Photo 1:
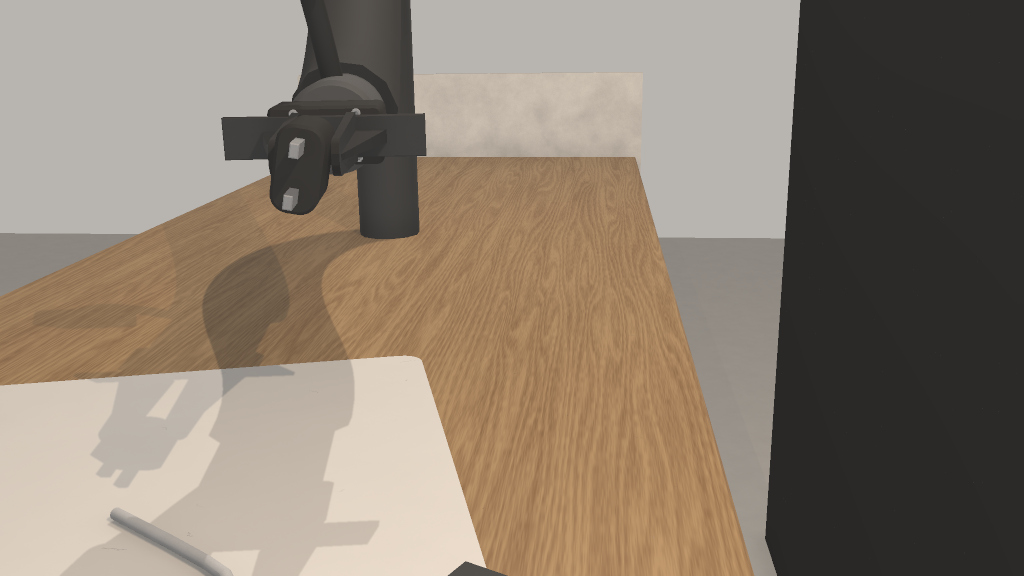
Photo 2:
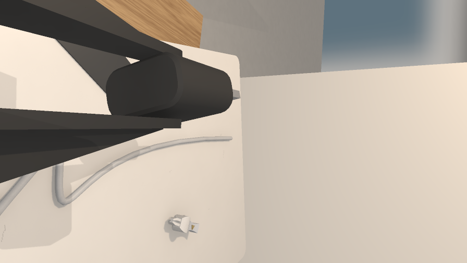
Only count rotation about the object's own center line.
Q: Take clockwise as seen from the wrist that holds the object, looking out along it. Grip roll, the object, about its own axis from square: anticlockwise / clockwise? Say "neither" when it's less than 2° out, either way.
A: Anticlockwise
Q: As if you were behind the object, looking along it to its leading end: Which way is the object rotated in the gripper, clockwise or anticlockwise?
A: Anticlockwise
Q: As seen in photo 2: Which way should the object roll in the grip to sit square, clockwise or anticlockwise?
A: Clockwise
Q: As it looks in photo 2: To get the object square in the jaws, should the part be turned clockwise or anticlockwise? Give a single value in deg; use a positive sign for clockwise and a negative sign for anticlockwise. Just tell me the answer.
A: +10.9
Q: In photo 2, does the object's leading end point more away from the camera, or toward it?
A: Away
